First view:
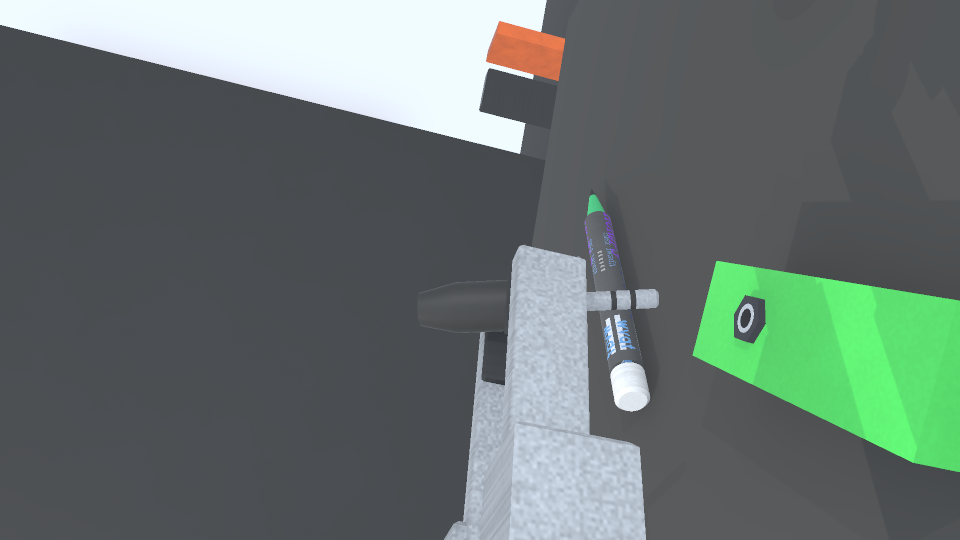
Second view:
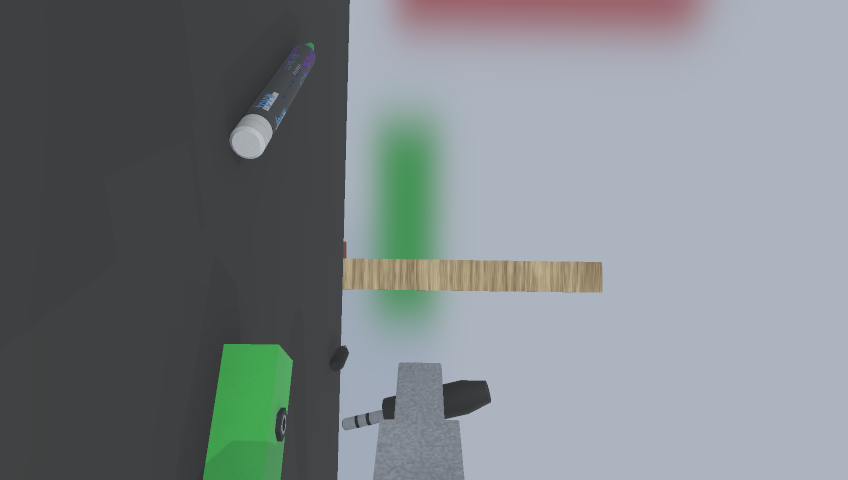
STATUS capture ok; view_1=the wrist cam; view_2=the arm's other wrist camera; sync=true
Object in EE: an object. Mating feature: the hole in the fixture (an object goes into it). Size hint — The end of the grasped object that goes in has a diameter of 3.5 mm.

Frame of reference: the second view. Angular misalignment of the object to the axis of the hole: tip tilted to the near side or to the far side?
far side
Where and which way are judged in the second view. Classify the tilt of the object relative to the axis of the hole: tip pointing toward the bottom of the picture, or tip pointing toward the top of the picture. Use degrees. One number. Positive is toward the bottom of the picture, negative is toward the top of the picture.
12.4
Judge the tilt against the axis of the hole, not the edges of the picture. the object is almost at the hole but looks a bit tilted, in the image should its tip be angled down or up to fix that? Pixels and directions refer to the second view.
its tip should be angled up.
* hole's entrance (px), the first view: (745, 318)
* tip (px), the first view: (658, 298)
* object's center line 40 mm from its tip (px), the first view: (441, 308)
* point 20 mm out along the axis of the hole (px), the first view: (645, 295)
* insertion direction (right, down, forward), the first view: [0.97, 0.21, 0.14]
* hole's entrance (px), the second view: (283, 424)
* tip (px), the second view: (343, 424)
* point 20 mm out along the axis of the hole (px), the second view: (351, 425)
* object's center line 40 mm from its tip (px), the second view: (473, 394)
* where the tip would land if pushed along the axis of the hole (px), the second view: (283, 424)
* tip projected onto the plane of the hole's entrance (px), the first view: (745, 318)
